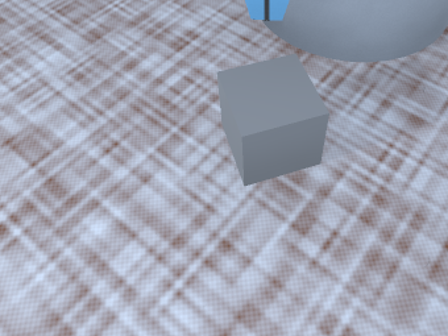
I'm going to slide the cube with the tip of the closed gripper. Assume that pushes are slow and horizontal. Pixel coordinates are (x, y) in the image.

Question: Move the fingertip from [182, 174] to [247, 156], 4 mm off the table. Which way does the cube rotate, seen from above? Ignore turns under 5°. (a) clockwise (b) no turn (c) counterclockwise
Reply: c
